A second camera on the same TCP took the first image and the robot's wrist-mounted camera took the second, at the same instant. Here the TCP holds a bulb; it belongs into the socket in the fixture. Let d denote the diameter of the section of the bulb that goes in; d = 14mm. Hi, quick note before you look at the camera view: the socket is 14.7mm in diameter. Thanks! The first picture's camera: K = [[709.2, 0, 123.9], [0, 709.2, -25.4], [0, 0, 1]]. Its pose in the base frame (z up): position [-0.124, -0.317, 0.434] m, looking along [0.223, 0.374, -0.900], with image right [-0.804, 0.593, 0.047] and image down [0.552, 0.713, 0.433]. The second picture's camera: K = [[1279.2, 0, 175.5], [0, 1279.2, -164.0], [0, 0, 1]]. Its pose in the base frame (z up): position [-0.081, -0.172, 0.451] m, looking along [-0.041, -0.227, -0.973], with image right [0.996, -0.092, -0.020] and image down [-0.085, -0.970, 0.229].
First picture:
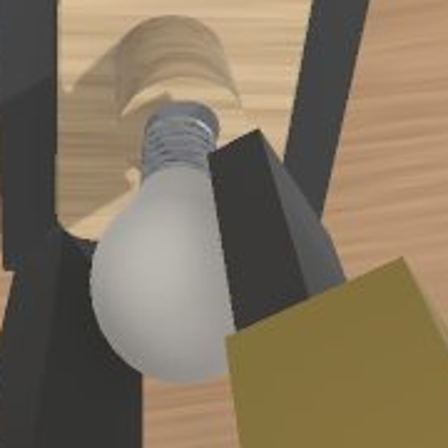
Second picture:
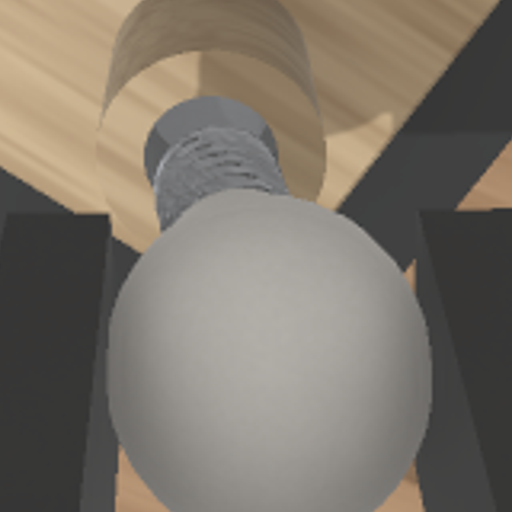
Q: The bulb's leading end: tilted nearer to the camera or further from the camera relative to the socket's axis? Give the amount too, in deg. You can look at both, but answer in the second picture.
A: Nearer, 1°
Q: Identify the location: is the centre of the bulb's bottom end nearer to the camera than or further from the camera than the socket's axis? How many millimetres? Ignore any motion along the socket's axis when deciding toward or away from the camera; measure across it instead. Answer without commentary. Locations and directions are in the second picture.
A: Further, 1 mm
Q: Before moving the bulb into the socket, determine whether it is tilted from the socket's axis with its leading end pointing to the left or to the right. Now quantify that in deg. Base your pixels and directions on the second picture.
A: Left, 7°
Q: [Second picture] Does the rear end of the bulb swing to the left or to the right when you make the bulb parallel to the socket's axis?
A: Left
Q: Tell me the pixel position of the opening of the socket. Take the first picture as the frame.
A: [182, 131]
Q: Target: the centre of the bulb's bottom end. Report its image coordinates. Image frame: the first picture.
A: [179, 141]
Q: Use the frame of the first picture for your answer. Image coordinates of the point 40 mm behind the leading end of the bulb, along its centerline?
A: [180, 339]
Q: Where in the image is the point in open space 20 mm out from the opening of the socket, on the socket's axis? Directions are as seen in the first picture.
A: [196, 206]
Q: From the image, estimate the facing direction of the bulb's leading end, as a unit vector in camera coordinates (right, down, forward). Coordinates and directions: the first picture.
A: [0.06, -0.49, 0.87]
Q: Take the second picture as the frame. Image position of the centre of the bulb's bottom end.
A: [216, 182]
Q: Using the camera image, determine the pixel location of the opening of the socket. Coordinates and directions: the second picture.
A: [210, 158]
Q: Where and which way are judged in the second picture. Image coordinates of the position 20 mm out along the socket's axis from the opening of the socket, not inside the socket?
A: [212, 259]
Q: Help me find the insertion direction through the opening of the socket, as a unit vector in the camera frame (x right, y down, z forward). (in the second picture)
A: [0.02, -0.23, 0.97]
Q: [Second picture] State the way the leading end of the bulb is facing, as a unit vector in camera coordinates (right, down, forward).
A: [-0.11, -0.23, 0.97]
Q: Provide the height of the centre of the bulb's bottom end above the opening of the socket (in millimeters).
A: 4 mm
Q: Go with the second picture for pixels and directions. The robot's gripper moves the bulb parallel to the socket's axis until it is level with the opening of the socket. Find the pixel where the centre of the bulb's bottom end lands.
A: [216, 166]
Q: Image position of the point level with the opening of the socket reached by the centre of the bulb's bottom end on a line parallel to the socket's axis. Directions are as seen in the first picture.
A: [177, 129]
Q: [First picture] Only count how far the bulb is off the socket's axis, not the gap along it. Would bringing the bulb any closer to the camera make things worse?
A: Yes
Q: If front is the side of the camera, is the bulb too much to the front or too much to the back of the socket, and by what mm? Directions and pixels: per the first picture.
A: Too much to the front, 1 mm.
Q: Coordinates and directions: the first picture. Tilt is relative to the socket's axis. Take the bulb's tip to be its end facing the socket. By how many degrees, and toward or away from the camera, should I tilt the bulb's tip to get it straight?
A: 2 degrees, away from the camera.
